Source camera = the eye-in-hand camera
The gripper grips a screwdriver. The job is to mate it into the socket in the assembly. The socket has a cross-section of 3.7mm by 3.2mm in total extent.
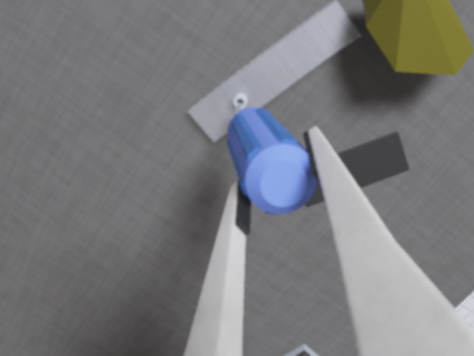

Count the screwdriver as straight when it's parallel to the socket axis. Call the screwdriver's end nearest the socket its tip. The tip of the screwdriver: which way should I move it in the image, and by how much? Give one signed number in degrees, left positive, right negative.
-7°
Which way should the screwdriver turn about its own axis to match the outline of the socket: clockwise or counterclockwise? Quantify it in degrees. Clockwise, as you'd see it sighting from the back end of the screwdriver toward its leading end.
Hard to tell from this view: probably between 8 deg clockwise and 28 deg counterclockwise. A closer look or another angle would help.
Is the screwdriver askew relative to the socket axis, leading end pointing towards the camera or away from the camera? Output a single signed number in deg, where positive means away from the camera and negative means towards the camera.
9
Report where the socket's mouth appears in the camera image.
(240, 102)
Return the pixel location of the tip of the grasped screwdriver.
(238, 108)
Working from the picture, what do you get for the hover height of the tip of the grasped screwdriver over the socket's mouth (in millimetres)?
8.1 mm
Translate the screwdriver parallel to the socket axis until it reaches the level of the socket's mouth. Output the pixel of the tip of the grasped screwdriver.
(239, 103)
